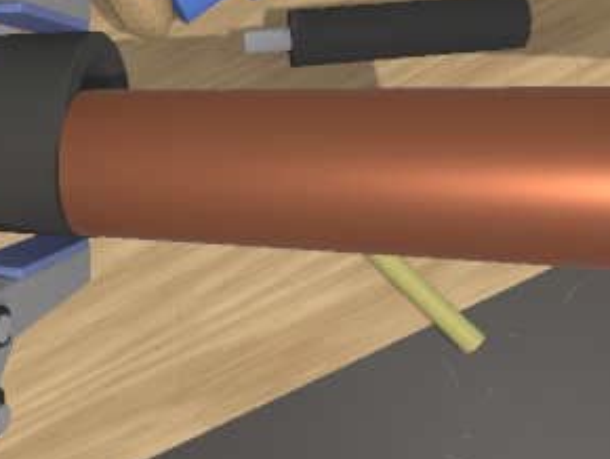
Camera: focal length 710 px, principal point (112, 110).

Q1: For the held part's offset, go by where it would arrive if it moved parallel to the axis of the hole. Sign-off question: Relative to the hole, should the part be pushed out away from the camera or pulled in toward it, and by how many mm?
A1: Out away from the camera, 10.0 mm
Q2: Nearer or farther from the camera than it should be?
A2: nearer
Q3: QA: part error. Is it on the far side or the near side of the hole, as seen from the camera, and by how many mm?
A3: Near side, 10.0 mm
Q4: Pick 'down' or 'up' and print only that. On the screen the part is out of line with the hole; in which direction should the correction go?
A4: up
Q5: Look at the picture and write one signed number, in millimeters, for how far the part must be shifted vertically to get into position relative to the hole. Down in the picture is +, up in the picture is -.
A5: -6.5 mm
